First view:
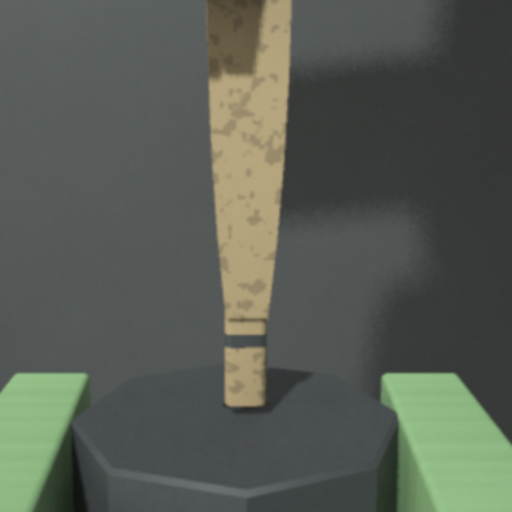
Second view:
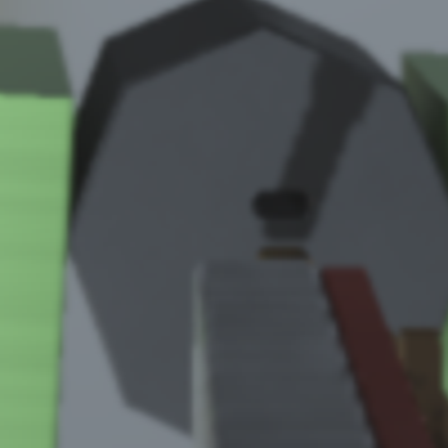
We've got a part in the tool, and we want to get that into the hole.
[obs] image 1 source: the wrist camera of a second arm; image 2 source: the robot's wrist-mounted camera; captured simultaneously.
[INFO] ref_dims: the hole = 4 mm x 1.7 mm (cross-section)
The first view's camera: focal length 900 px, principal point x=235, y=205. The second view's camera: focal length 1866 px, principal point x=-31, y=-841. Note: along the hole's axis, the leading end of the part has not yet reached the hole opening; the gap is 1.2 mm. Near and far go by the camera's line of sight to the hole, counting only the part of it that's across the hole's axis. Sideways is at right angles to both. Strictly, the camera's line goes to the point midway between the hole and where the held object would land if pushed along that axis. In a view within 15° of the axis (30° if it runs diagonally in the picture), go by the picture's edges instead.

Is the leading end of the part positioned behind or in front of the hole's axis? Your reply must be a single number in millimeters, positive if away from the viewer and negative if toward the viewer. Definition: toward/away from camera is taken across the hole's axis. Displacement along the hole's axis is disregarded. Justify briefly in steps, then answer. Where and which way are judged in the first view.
The first view: leading end at x=245, y=403, hole at x=246, y=404
The second view: leading end at x=282, y=256, hole at x=281, y=205
Let g be the gap along the axis, d the offset away from the first view's camera, and s the offset to the right in the first view
s ≈ -0.1 mm
In the first view it looks 0.1 mm out along the axis: 0.93 g + 0.36 d = 0.1
In the second view it looks 2.5 mm out along the axis: 0.3 g - 0.76 d + 0.58 s = 2.5
Solving: g = 1.2 mm, d = -2.9 mm
Answer: -2.9
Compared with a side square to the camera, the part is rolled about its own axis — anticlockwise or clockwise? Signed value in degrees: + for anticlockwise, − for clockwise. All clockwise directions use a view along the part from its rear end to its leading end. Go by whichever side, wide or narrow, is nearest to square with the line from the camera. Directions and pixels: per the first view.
3
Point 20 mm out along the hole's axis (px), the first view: x=246, y=179
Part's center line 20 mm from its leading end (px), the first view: x=246, y=169
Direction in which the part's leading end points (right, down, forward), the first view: [0.00, 0.99, 0.15]
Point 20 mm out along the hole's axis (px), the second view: x=342, y=302
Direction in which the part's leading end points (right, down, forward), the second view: [-0.02, 0.25, 0.97]
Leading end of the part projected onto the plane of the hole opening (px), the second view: x=279, y=251
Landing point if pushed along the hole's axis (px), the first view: x=245, y=416
